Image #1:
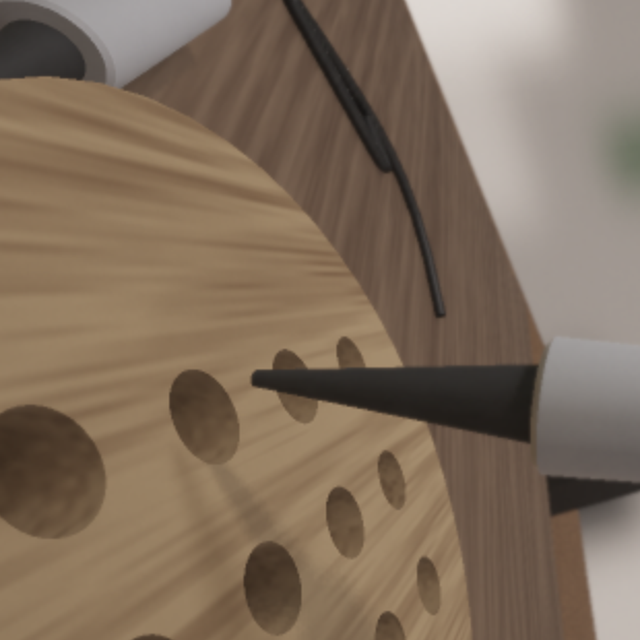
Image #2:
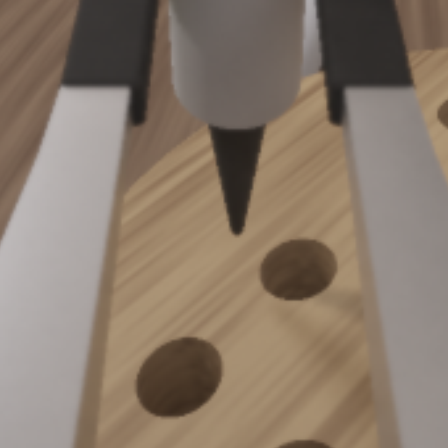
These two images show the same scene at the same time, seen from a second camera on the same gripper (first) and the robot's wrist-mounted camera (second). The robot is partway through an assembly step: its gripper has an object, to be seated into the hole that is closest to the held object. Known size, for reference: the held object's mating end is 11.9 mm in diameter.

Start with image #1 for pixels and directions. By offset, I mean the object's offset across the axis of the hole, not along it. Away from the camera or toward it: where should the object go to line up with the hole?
Away from it
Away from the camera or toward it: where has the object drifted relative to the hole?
Toward it
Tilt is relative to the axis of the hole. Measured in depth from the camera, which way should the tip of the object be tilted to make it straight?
Toward the camera
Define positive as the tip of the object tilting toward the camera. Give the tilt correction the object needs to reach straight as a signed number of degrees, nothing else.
3
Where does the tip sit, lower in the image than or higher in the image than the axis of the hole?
Higher
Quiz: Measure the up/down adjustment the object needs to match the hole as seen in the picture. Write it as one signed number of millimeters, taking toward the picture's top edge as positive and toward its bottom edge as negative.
-3.7 mm
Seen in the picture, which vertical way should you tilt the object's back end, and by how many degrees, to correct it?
Up, 20°
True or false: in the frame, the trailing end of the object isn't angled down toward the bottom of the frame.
False
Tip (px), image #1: (255, 378)
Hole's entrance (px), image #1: (206, 417)
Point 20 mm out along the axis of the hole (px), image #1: (349, 382)
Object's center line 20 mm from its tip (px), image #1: (411, 392)
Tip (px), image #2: (237, 229)
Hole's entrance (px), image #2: (298, 268)
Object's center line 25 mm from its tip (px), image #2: (237, 135)
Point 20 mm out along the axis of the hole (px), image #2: (279, 173)
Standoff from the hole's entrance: 12.4 mm
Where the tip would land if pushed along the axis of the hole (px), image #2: (249, 287)
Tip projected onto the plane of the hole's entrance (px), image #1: (156, 401)
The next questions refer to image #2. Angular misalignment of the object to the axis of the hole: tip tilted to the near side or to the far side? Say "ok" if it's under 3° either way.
Far side
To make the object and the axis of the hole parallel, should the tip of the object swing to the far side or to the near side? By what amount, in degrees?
19° to the near side
